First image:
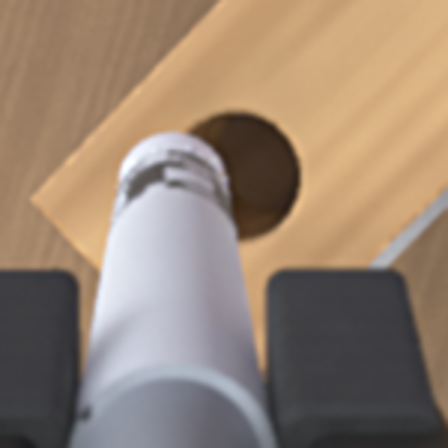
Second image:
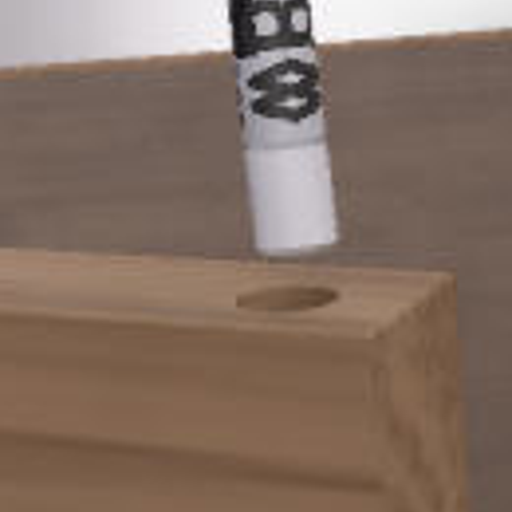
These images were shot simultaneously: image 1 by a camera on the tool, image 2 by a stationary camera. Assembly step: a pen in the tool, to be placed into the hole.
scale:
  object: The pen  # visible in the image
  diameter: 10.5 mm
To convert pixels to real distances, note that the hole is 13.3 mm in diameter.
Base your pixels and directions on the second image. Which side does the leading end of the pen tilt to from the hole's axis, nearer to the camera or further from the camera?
nearer

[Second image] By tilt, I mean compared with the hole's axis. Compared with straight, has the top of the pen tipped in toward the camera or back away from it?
It has tipped 11 degrees back away from the camera.

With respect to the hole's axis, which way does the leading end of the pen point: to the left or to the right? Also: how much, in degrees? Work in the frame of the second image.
right, 3 degrees

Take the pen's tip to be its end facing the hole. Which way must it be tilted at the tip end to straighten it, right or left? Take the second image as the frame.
left

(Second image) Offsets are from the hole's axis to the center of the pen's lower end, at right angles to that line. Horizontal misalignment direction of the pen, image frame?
right

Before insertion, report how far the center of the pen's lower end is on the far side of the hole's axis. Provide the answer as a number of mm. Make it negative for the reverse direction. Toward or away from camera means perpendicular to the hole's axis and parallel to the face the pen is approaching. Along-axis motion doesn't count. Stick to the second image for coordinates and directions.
-4.9
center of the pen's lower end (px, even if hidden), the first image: [172, 185]
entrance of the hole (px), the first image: [236, 177]
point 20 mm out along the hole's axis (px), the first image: [201, 197]
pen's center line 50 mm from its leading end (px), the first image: [172, 259]
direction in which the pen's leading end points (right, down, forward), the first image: [0.02, -0.18, 0.98]
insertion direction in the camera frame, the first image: [0.20, -0.16, 0.97]
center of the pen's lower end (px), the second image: [298, 252]
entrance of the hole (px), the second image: [286, 297]
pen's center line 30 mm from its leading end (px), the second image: [270, 20]
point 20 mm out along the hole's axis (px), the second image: [275, 148]
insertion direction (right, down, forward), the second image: [0.10, 0.98, 0.20]
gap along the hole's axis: 7.2 mm
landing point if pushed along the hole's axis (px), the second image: [301, 306]
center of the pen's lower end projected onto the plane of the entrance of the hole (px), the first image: [185, 178]

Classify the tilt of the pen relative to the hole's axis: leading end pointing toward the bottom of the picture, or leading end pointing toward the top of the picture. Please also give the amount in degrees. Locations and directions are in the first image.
up, 1 degree
